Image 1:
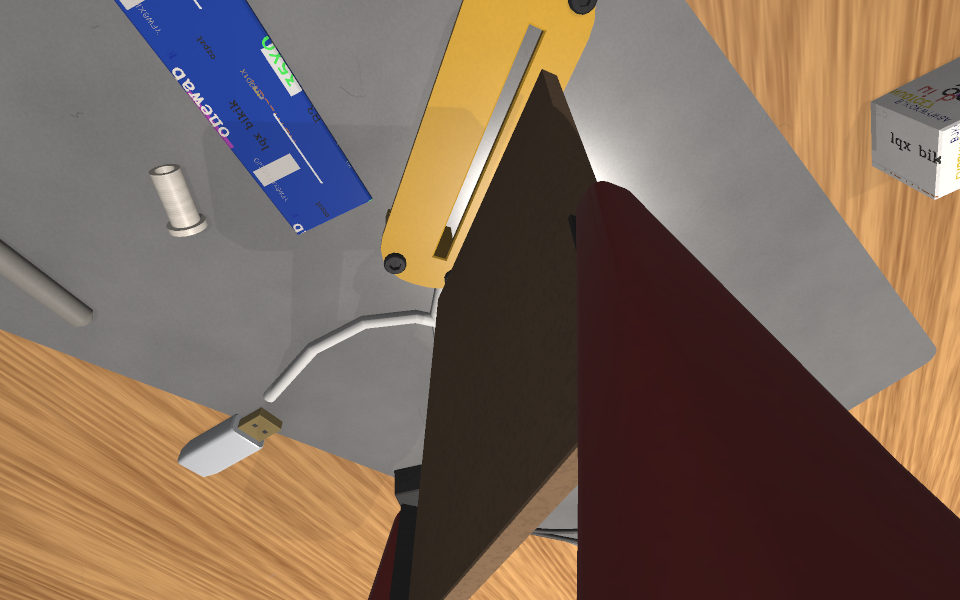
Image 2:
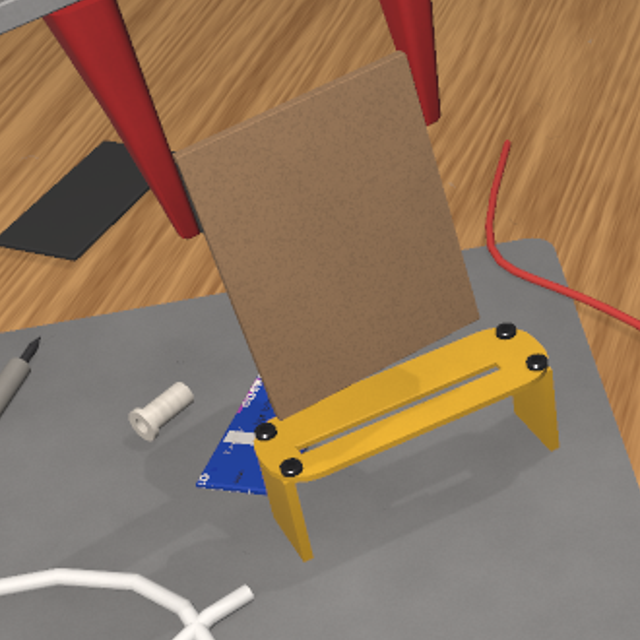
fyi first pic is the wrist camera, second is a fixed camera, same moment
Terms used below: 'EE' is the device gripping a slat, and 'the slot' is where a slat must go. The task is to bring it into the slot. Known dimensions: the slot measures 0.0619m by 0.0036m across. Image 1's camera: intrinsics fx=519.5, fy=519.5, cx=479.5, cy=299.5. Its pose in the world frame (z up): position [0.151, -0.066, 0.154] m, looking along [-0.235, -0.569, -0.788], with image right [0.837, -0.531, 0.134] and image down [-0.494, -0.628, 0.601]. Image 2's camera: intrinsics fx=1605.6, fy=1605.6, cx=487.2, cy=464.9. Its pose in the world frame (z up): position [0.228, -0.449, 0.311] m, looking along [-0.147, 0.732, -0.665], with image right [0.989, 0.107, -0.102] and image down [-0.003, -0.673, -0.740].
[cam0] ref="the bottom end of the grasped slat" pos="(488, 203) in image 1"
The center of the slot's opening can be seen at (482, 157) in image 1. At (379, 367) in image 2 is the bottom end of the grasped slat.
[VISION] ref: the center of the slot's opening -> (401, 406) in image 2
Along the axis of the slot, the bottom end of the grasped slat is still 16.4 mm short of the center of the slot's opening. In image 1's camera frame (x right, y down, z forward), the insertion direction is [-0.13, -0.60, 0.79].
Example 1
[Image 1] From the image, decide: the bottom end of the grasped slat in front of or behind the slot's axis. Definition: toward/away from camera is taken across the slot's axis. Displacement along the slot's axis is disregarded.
behind
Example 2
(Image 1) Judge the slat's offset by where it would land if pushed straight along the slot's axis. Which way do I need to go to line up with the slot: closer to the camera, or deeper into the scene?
Closer to the camera.
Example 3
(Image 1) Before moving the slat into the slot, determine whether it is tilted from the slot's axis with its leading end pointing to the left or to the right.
right
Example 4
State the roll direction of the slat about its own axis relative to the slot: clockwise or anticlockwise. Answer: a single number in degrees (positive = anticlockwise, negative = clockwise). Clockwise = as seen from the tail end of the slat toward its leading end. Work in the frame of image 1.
1.0
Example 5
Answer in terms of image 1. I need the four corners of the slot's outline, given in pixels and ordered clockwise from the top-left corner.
(529, 24), (544, 31), (445, 259), (433, 256)
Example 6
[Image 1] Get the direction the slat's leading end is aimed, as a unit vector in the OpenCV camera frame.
[0.00, -0.64, 0.77]
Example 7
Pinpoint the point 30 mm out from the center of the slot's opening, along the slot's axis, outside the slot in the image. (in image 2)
(385, 318)
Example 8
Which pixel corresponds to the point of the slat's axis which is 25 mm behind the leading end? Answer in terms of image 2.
(353, 289)
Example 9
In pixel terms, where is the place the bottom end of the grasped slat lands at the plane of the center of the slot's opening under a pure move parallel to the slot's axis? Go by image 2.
(388, 413)
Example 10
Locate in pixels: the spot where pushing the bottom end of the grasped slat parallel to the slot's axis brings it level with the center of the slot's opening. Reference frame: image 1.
(478, 174)
